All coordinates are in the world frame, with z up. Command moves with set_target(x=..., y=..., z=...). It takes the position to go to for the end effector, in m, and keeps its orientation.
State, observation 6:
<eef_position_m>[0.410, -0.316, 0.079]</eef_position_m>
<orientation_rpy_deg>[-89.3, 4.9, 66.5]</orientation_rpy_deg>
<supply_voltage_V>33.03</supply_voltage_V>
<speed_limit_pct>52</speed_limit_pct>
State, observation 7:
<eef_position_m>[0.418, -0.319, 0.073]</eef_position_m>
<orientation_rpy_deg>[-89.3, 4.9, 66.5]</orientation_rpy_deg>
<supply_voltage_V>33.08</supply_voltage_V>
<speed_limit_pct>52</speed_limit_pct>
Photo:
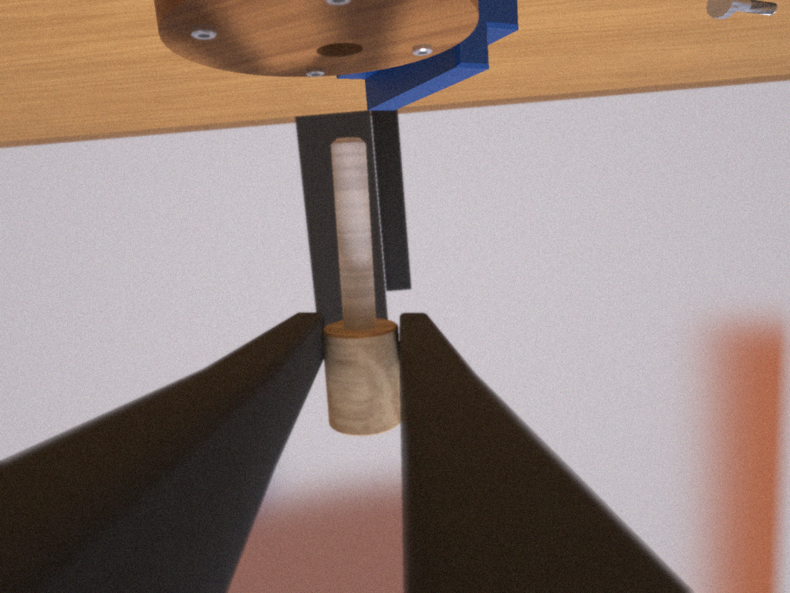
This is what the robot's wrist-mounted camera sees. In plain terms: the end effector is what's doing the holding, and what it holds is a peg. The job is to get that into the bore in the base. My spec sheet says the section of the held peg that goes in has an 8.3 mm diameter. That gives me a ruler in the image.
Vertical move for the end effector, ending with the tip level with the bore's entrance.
set_target(x=0.418, y=-0.319, z=0.053)
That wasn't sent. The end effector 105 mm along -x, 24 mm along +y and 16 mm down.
set_target(x=0.313, y=-0.295, z=0.057)
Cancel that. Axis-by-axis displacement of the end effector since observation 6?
[0.008, -0.003, -0.006]
